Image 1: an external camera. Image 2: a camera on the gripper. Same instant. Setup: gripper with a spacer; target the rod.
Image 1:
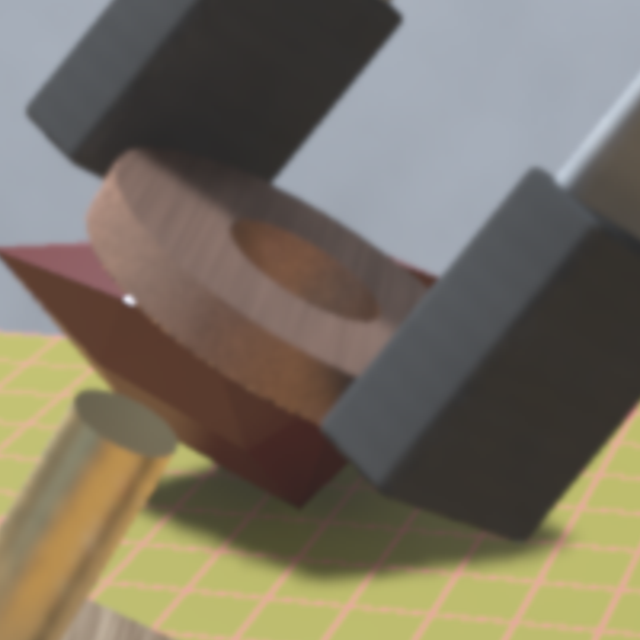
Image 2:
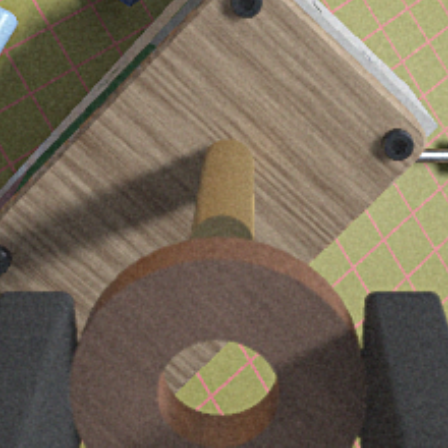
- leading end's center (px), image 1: (274, 318)
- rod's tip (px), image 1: (126, 423)
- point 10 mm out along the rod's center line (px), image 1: (182, 329)
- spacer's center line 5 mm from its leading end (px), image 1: (304, 272)
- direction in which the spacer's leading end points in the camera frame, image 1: [-0.56, 0.81, 0.19]
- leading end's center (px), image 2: (220, 364)
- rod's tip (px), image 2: (221, 246)
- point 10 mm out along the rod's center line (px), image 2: (218, 285)
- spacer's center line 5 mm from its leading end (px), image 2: (218, 393)
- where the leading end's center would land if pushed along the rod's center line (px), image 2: (223, 309)
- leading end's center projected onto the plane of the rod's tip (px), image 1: (209, 426)

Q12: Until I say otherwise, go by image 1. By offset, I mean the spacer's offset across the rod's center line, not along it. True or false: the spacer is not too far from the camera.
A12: False

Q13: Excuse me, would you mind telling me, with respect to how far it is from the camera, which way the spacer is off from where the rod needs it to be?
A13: Too far from the camera

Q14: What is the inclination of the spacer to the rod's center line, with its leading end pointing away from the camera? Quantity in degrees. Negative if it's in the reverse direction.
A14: -2

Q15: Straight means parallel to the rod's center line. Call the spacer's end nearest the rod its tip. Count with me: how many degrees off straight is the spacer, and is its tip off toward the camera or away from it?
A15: 2 degrees, toward the camera.

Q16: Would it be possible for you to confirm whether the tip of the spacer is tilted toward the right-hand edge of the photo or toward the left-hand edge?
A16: It is tilted toward the left-hand edge.

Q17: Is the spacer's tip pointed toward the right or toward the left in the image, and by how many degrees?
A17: Toward the left, 2°

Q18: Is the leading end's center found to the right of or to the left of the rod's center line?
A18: right

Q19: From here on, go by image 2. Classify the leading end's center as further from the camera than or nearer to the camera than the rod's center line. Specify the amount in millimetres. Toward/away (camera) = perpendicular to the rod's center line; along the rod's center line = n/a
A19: 9.9 mm further

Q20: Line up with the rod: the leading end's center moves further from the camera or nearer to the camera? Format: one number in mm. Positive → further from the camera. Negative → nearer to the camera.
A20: -9.9
